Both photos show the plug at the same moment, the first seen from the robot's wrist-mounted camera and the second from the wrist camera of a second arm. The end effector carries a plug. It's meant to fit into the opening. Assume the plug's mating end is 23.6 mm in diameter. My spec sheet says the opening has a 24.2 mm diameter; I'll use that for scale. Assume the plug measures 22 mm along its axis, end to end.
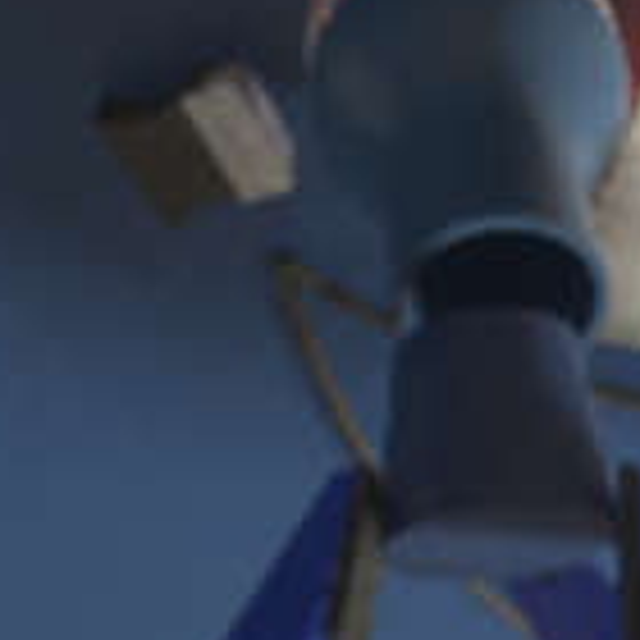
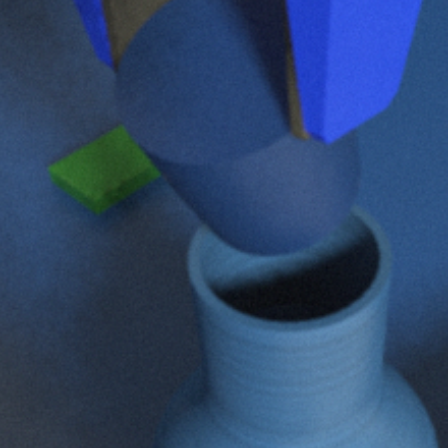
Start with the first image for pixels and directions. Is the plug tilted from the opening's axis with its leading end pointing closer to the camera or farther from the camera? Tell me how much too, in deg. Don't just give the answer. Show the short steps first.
If it were straight, the plug would be seen about 43° from end-on
It's seen about 64° from end-on
Its rear end leans 64 - 43 = 21° farther from the camera, so its leading end points closer to the camera
=> closer, 21°
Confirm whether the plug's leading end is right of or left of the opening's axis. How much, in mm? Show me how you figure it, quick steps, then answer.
Leading end at (485, 352), opening at (501, 306)
Gap along the axis ≈ 9.6 mm
Pushed straight in, it lands at (478, 298)
Its miss has a component of 22.0 px left
Scale that way ≈ 8.26 px/mm
Offset = 22.0 / 8.26 = 2.7 mm
=> left, 2.7 mm
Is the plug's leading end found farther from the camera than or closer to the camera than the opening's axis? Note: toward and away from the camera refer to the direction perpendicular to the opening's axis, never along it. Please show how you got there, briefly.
The first image: leading end at (485, 352), opening at (501, 306)
The second image: leading end at (280, 184), opening at (289, 255)
Let g be the gap along the axis, d the offset away from the first image's camera, and s the offset to the right in the first image
s ≈ -2.7 mm
In the first image it looks 4.8 mm out along the axis: 0.65 g + 0.76 d + 0.01 s = 4.8
In the second image it looks 9.0 mm out along the axis: 0.72 g - 0.55 d - 0.42 s = 9.0
Solving: g = 9.5 mm, d = -1.8 mm
=> closer
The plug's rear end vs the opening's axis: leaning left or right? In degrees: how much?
left, 2°
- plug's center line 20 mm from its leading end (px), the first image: (499, 523)
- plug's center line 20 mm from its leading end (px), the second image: (230, 80)
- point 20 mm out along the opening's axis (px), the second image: (286, 130)
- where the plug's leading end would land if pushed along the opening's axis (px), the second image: (281, 239)
